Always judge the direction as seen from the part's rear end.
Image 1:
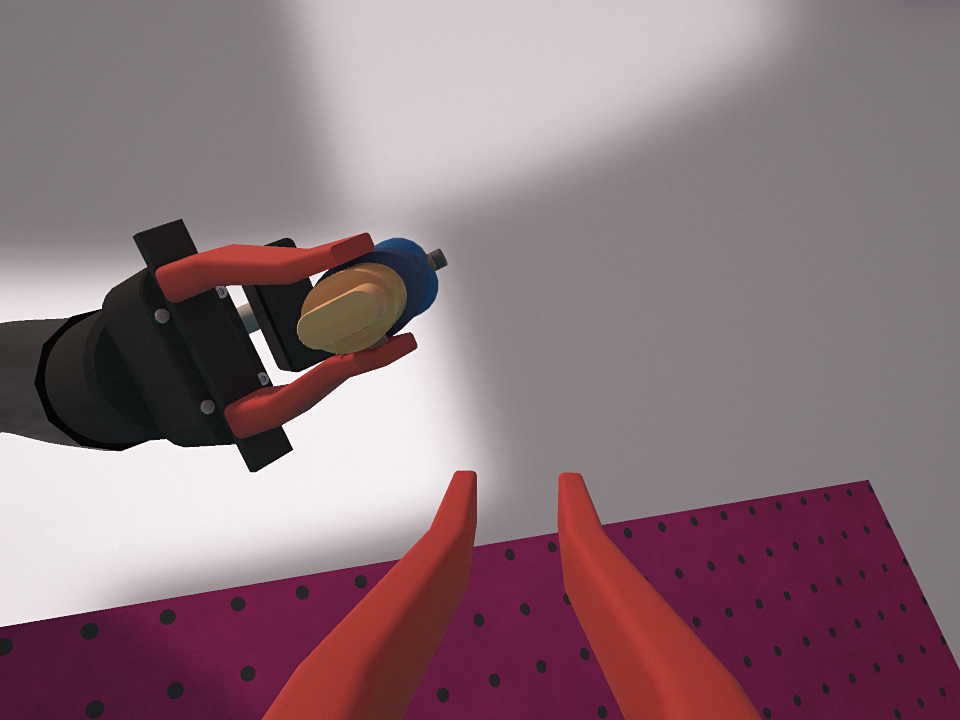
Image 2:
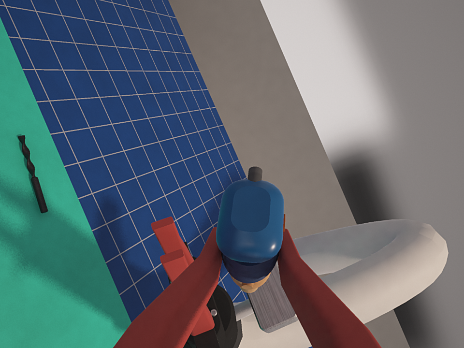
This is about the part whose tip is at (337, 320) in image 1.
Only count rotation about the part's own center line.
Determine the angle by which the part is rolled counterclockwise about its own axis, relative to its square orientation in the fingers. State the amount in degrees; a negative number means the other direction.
-4
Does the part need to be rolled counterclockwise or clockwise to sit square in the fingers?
Counterclockwise
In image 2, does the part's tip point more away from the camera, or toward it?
Away
